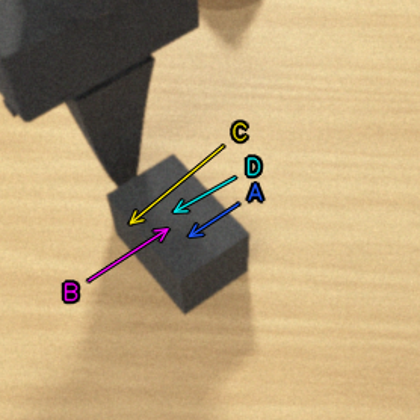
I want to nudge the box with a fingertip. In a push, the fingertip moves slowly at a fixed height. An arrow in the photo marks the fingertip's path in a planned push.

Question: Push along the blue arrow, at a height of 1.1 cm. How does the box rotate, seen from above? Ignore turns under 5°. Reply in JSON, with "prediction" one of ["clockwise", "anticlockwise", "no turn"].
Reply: {"prediction": "no turn"}
